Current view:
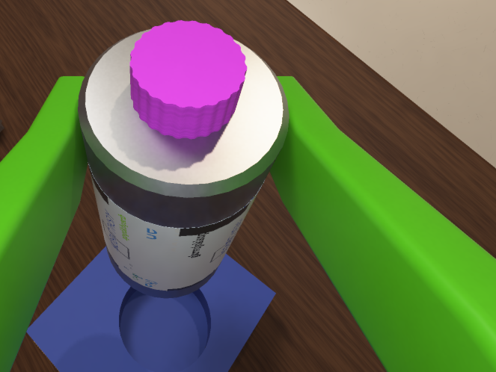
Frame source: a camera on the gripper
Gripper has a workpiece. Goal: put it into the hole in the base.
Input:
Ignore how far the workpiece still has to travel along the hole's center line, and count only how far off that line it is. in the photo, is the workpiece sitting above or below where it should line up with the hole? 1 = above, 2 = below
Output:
1
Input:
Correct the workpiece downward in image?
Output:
Yes
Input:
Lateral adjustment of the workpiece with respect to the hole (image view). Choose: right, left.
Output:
Right
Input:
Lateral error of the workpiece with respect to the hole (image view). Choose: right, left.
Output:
Left
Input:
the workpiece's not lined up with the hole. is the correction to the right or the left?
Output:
to the right
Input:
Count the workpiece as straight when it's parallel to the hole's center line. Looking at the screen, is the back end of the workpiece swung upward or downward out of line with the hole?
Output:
downward
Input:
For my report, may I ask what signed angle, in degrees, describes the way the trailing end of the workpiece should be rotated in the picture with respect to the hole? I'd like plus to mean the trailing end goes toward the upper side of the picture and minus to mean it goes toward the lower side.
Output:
+5°
